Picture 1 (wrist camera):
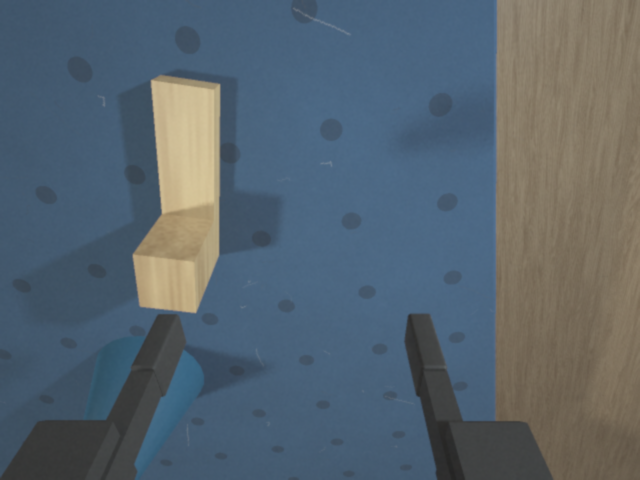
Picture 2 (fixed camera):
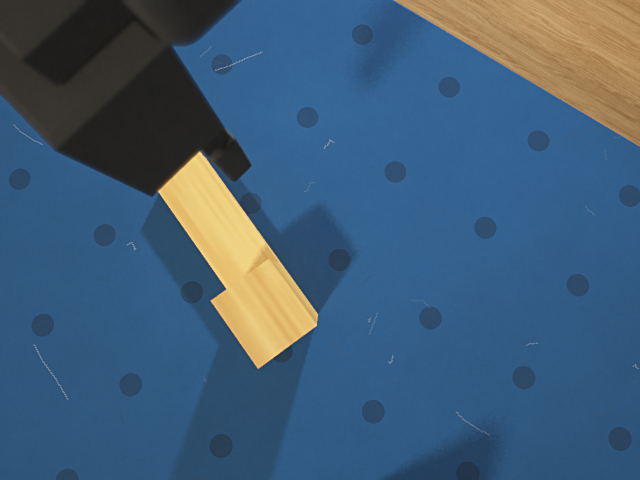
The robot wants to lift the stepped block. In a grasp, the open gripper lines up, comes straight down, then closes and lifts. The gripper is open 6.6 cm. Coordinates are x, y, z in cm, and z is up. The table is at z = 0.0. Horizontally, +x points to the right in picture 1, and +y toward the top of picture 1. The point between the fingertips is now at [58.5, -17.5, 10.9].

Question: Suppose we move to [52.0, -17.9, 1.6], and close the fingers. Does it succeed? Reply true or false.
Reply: false

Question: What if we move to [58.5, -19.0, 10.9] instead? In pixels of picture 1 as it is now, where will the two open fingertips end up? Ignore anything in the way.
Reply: [192, 362] and [400, 362]
